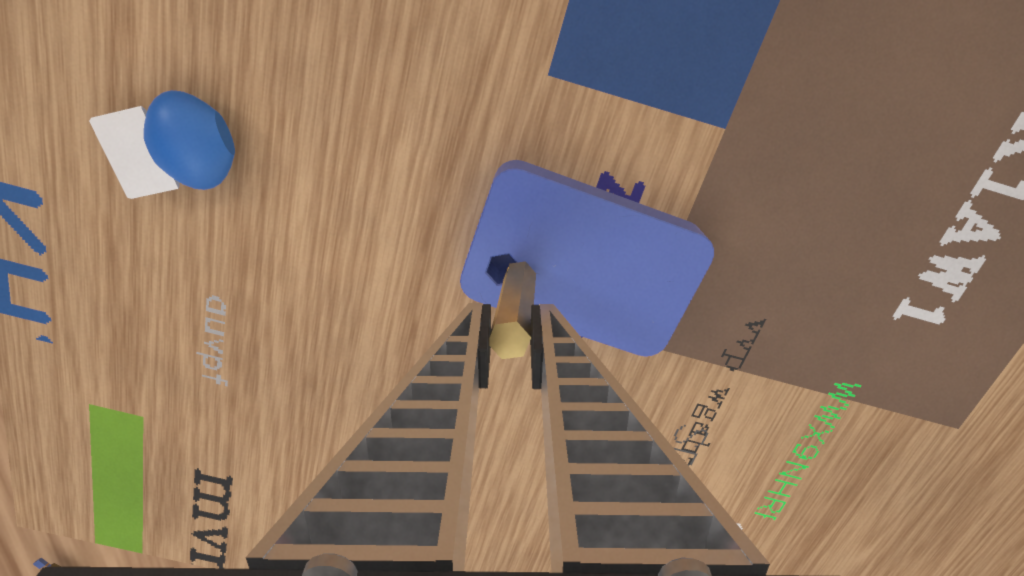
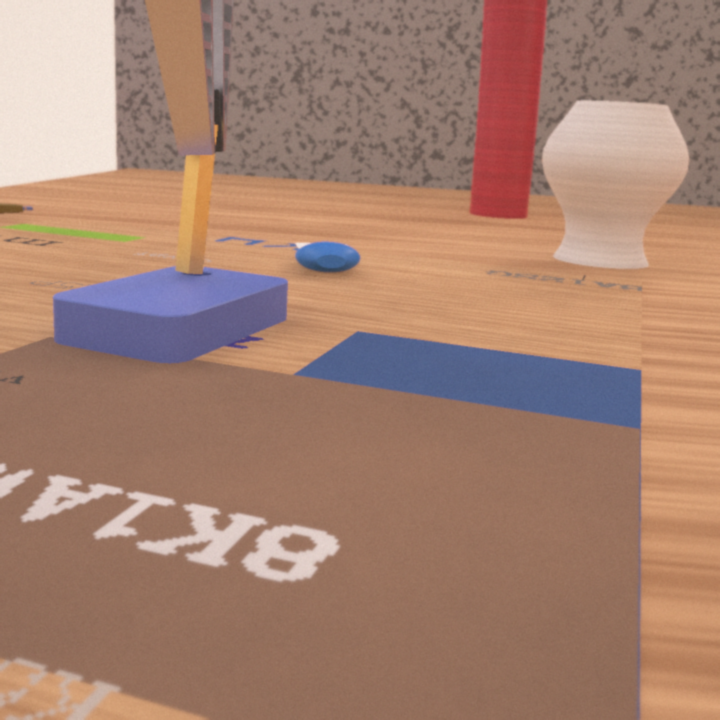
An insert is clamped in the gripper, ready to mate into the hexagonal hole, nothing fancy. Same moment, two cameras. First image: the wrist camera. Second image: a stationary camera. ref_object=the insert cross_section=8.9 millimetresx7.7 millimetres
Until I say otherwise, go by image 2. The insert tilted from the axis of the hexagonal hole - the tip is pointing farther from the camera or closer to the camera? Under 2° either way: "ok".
ok
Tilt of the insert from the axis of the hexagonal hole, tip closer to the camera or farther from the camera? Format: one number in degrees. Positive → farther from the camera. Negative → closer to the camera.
-1
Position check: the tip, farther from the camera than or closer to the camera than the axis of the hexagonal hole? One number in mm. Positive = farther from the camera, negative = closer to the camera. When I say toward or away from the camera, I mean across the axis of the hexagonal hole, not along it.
-4.2
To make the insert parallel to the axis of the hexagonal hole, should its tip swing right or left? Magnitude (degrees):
5° right
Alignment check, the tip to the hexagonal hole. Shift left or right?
Right
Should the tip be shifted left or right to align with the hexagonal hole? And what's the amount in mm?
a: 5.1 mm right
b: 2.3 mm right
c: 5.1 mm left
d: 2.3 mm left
b
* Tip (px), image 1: (520, 275)
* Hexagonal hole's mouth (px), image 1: (503, 269)
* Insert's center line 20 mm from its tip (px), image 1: (515, 301)
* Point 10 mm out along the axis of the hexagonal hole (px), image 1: (501, 284)
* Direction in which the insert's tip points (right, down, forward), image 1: [0.07, -0.33, 0.94]
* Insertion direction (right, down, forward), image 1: [0.03, -0.40, 0.91]
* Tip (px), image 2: (189, 271)
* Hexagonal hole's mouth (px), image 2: (197, 272)
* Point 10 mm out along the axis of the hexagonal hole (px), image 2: (197, 239)
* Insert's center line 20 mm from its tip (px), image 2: (196, 202)
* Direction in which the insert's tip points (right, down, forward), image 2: [-0.14, 0.96, 0.24]
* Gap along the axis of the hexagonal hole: 1.2 mm
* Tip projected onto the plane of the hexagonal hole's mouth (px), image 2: (189, 275)
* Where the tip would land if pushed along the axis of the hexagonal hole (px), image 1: (520, 274)
